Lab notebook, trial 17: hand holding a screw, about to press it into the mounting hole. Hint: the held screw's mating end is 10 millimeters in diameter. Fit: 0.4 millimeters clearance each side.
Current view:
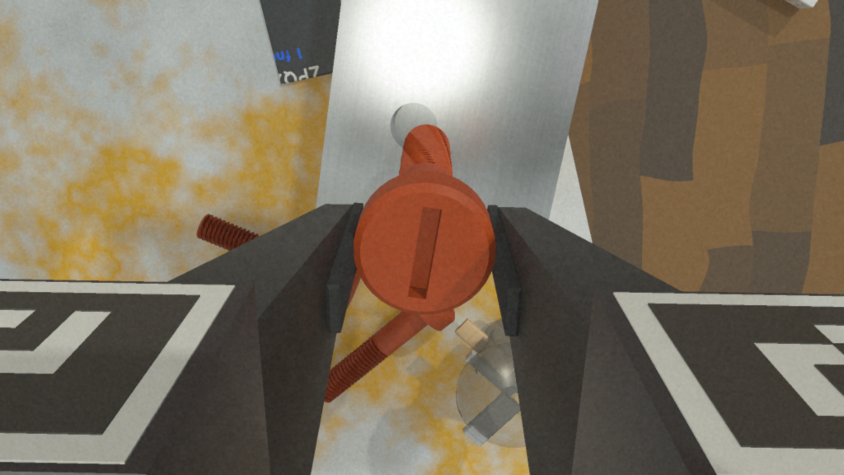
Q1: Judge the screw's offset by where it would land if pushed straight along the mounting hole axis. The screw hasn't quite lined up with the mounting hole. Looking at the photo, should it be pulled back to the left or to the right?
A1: It should be pulled back to the left.

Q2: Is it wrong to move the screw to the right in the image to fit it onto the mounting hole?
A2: Yes

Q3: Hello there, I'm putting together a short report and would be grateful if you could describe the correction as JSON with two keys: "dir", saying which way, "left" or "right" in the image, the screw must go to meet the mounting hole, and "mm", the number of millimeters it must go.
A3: {"dir": "left", "mm": 4}

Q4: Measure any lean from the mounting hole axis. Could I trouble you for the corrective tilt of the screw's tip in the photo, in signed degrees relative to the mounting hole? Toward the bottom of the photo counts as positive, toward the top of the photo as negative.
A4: +6°

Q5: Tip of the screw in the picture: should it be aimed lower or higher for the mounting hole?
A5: lower

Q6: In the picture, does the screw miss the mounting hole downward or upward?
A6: It misses downward in the picture.

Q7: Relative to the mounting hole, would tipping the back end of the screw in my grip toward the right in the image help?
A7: No

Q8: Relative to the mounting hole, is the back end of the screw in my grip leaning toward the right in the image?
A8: Yes

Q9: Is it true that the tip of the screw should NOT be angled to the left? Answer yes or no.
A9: yes
